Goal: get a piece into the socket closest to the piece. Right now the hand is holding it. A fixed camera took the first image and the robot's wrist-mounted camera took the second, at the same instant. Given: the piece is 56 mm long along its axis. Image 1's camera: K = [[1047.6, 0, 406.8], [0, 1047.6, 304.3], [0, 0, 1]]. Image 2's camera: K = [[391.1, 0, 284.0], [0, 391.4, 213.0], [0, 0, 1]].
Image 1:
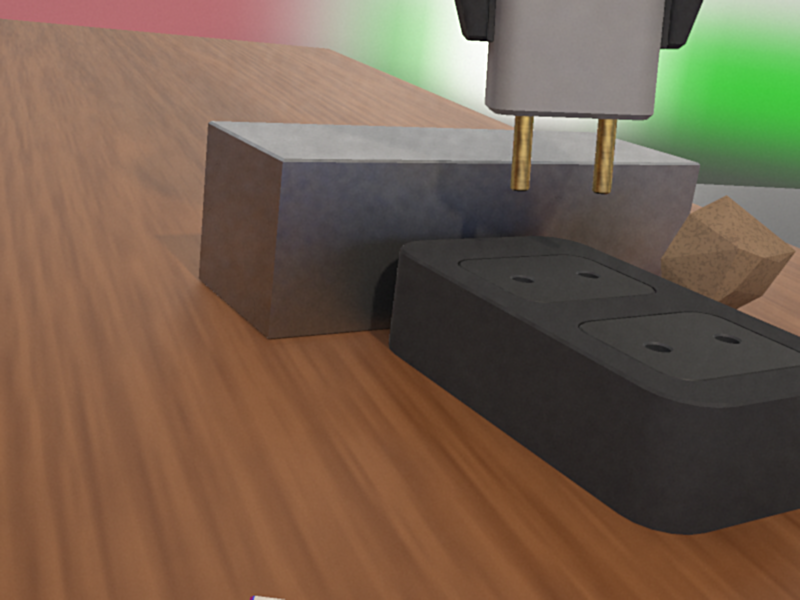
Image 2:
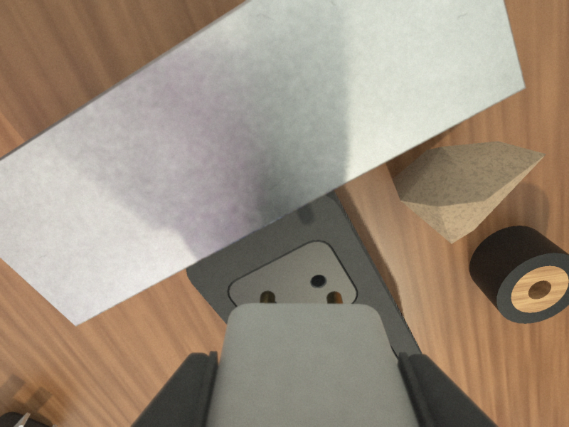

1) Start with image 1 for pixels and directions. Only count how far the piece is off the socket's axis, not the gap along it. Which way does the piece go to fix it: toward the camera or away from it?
Toward the camera, 12.0 mm.
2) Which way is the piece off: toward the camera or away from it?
Away from the camera, 12.0 mm.
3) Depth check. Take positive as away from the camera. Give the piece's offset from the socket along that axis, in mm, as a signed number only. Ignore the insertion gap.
+12.0
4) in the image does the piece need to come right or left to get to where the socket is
right
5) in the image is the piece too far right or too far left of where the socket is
too far left
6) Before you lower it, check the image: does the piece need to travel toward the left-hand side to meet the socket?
No
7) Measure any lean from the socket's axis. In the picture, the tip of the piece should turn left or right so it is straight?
left
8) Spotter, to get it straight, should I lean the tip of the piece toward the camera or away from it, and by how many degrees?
Away from the camera, 2°
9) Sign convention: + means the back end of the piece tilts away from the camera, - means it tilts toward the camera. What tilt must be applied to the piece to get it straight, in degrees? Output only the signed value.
-2
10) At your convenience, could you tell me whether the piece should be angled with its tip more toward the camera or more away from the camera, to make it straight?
Away
